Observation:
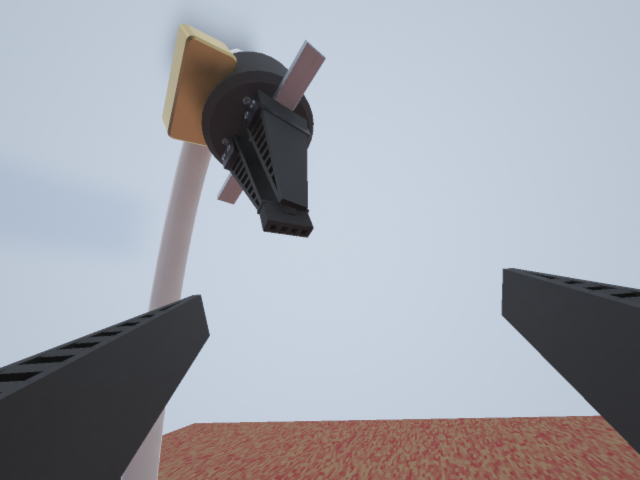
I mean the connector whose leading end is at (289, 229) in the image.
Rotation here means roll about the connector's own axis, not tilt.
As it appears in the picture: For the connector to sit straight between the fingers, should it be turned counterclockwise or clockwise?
clockwise
